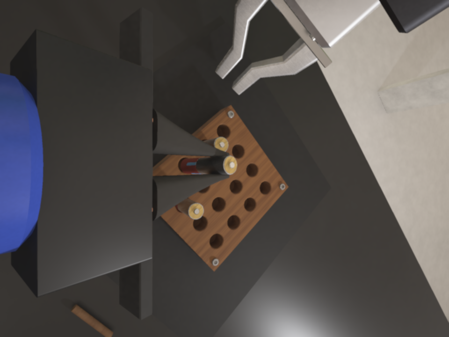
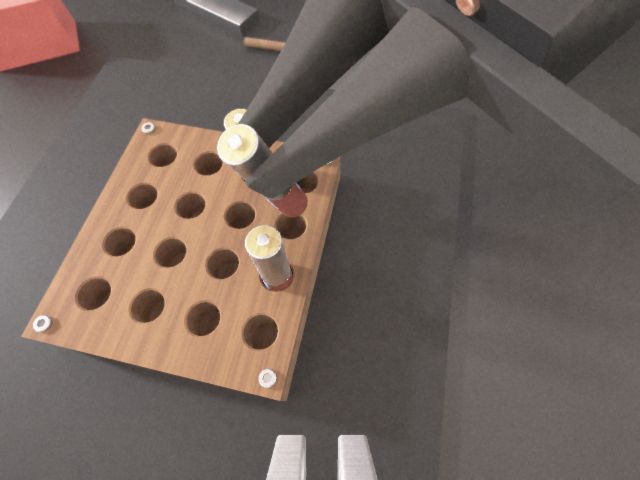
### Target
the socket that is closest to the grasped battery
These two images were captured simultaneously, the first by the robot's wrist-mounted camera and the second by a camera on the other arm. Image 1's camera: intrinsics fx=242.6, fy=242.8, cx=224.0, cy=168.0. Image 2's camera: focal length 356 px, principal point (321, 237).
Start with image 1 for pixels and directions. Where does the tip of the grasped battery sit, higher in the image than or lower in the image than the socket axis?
lower

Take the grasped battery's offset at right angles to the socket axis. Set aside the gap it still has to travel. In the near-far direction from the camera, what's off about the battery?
It's too near the camera.

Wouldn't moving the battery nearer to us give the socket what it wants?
No

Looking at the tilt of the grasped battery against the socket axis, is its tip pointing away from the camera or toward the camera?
toward

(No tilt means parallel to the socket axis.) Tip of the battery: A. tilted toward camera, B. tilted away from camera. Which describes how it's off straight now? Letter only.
A

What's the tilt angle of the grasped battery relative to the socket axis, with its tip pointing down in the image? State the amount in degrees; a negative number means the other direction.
+1
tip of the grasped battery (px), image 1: (186, 166)
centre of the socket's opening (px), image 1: (185, 165)
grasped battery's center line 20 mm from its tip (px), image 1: (204, 165)
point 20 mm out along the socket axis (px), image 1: (194, 165)
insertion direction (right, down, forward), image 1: [-0.43, -0.01, 0.90]
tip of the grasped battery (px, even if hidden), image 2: (293, 203)
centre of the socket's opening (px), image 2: (291, 224)
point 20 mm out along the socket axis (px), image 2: (285, 197)
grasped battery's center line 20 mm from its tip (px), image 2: (273, 181)
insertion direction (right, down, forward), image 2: [0.01, 0.42, 0.91]
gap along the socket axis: 12 mm
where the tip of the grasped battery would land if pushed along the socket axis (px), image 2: (296, 219)
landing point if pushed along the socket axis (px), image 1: (182, 166)

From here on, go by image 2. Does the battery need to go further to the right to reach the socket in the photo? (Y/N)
N

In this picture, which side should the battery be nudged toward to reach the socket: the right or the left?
It should be nudged toward the left.
